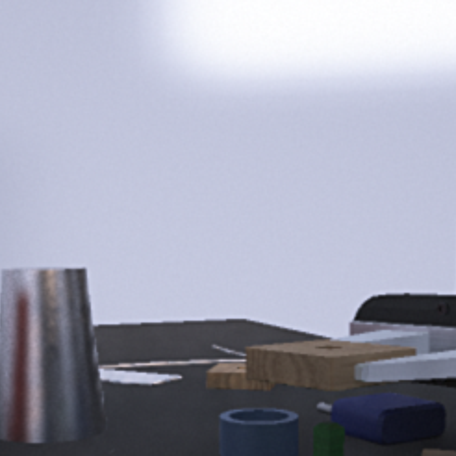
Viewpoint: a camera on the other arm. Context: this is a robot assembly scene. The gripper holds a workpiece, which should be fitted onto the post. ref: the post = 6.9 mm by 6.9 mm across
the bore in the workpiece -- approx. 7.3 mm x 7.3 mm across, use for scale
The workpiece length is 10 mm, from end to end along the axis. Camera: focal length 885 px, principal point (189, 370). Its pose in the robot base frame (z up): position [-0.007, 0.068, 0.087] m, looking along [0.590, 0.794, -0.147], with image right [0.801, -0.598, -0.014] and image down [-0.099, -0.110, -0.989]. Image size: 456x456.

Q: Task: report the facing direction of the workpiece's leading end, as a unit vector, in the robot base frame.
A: [-0.02, -0.01, -1.00]
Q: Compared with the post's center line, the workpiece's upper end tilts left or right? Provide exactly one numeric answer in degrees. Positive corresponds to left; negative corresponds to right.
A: 0
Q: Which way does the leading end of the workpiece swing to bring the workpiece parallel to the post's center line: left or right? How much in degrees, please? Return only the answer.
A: 0 degrees
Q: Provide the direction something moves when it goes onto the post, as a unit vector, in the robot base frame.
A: [0.00, 0.00, -1.00]
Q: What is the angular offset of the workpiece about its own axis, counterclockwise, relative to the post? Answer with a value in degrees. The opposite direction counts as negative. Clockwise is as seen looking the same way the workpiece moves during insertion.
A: +1
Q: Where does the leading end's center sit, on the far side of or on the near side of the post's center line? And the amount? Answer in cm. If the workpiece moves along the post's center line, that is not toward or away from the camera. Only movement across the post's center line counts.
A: Unclear from this view: somewhere between 0.80 cm to the near side and 0.40 cm to the far side. I'd look again from closer, or from another side.
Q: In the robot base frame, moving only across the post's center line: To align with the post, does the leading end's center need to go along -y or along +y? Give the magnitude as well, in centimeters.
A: 0.00 cm
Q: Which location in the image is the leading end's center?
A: (329, 378)
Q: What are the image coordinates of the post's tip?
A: (328, 422)
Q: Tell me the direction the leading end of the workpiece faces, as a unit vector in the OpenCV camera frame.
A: [0.01, 0.99, 0.13]
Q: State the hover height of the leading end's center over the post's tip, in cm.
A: 1.38
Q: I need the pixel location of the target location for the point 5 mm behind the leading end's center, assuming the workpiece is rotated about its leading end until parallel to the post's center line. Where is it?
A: (329, 362)
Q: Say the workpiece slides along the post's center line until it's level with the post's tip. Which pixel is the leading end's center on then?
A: (328, 422)
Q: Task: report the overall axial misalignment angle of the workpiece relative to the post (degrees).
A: 1
